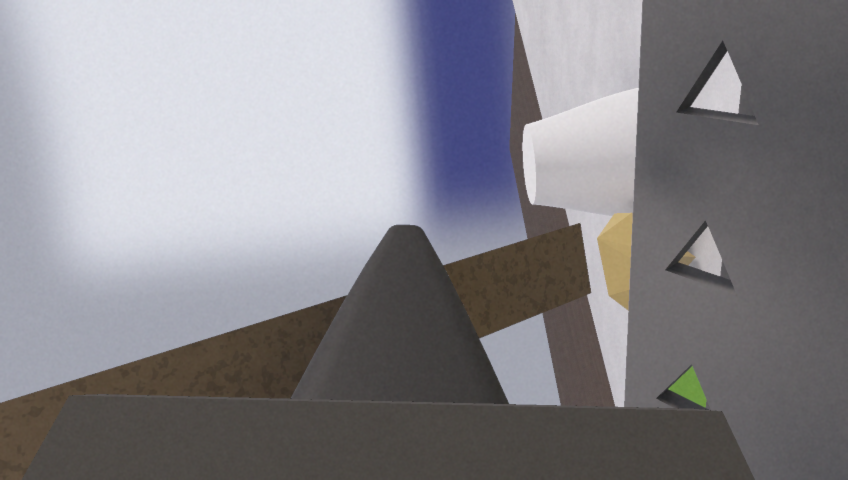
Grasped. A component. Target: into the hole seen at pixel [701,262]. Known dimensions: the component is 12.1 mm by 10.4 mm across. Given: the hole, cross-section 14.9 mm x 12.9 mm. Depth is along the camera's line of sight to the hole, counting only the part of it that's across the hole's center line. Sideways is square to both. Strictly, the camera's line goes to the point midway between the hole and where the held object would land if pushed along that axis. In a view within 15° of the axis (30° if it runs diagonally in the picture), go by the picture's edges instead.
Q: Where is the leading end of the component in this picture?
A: (570, 257)
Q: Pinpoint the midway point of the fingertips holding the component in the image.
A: (404, 288)
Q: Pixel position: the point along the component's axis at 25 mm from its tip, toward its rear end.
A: (456, 297)
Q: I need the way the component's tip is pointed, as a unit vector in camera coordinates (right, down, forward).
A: [0.80, -0.22, 0.56]
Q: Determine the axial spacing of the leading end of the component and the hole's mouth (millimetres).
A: 26
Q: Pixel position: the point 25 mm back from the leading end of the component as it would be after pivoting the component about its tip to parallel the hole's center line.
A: (459, 314)
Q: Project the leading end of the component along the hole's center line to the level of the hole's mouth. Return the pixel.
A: (661, 211)
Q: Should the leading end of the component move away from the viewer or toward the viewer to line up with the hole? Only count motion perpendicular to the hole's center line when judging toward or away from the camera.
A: toward
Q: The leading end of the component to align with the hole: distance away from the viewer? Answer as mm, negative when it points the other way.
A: -1
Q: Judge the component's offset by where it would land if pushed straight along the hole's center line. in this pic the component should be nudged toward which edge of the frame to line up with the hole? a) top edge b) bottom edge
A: b
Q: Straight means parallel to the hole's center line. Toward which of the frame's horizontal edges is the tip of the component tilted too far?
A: Toward the bottom edge
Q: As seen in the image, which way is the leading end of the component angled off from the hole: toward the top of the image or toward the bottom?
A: bottom
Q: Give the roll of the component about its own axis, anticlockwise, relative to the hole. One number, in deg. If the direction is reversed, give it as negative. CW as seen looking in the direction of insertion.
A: -13
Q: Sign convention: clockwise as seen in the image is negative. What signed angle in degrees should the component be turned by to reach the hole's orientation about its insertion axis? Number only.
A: 13
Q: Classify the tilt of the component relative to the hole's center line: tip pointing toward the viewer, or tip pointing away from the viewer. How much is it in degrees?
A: 4° away
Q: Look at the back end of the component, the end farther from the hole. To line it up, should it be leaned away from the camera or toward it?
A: Away
